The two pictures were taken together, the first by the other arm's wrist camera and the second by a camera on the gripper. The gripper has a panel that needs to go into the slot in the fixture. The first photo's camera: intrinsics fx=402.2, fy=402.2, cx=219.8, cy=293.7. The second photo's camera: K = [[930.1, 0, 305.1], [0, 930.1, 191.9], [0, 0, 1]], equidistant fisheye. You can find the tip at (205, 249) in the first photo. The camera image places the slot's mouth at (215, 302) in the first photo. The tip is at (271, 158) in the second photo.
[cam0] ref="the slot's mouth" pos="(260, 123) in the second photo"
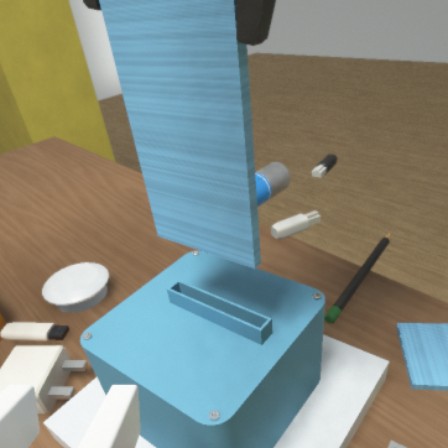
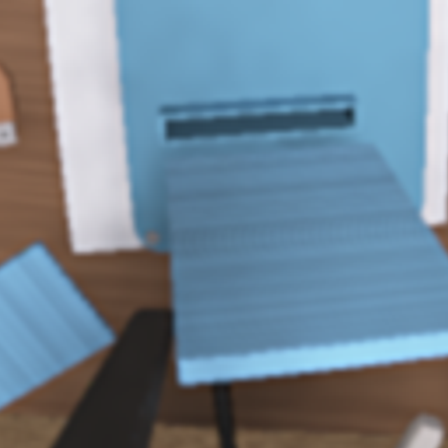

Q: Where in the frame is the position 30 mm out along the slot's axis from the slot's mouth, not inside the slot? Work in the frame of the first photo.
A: (206, 249)
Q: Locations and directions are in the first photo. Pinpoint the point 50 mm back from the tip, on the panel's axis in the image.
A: (185, 126)
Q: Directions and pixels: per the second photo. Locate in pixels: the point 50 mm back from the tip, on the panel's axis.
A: (301, 245)
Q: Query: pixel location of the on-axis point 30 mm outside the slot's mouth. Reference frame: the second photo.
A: (273, 161)
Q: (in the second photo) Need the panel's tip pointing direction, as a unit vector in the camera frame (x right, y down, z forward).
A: [-0.16, -0.38, 0.91]
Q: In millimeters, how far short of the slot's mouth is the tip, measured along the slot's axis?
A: 31.4 mm
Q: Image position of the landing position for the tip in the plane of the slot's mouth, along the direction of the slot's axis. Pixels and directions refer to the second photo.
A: (257, 119)
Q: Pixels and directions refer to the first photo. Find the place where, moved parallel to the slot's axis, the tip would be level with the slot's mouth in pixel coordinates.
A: (215, 305)
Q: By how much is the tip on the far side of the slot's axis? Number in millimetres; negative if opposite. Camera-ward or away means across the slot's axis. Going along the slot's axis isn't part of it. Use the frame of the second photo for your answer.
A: -1.5
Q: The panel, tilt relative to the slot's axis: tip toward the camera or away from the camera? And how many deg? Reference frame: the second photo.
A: 0°
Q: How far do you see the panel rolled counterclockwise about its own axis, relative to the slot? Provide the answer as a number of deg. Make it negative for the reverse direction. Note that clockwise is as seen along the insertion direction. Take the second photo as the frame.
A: 1
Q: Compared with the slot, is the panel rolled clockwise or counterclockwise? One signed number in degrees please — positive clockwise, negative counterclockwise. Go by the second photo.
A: -1
